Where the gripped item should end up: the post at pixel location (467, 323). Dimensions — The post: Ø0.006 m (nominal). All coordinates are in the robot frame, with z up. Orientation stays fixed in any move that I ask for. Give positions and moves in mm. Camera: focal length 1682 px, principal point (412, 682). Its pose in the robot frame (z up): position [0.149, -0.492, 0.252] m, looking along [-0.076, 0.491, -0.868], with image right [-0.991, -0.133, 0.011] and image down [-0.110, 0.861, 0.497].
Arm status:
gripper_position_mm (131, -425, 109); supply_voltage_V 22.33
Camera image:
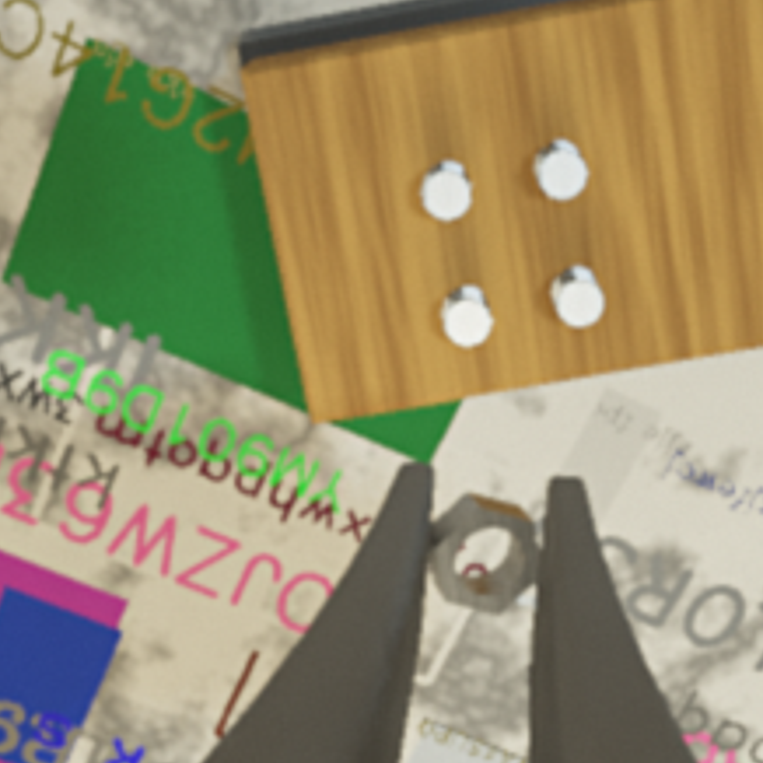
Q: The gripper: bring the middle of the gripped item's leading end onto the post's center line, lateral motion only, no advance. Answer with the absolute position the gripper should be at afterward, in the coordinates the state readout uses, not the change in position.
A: (132, -434, 108)
